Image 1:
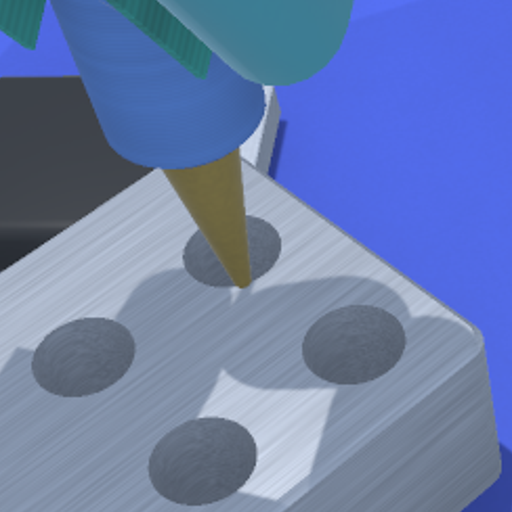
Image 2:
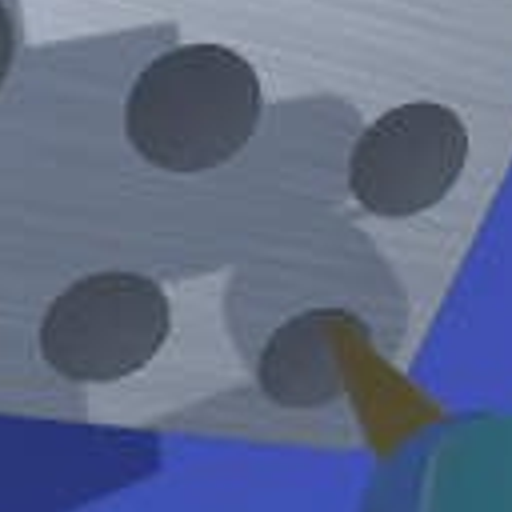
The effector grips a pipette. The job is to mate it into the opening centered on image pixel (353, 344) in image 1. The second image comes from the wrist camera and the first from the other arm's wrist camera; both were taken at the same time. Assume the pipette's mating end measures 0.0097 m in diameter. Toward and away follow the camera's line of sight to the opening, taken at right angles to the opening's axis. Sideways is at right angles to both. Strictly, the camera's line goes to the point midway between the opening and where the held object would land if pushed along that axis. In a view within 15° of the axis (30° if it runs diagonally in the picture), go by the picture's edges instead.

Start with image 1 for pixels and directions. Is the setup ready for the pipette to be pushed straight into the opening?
No. Shift the pipette 10.0 mm right and 4.8 mm closer to the camera. Then guide it straight in.
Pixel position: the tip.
(242, 281)
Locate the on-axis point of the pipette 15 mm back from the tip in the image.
(208, 181)
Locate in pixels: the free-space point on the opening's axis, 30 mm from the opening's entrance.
(301, 145)
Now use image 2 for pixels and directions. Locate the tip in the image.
(333, 328)
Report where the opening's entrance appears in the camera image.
(315, 358)
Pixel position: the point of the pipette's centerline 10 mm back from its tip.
(378, 391)
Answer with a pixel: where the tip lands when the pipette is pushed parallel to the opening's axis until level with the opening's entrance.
(293, 272)
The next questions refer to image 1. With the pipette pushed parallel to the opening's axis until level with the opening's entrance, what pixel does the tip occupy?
(261, 337)
